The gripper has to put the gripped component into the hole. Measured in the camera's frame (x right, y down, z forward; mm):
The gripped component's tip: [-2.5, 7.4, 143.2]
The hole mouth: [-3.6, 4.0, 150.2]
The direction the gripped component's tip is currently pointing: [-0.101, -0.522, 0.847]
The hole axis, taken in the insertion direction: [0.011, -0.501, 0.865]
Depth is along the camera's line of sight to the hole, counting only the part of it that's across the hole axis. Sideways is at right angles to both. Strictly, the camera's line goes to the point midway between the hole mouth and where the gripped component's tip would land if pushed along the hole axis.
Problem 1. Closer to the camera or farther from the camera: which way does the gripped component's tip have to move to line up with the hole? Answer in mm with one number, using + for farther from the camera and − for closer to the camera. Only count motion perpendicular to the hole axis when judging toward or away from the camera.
+0.6

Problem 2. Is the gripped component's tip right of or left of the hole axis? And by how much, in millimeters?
right, 1.1 mm

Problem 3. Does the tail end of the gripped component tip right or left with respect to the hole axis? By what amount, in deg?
right, 7°

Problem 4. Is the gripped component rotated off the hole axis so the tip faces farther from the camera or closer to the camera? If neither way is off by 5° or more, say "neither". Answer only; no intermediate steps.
neither
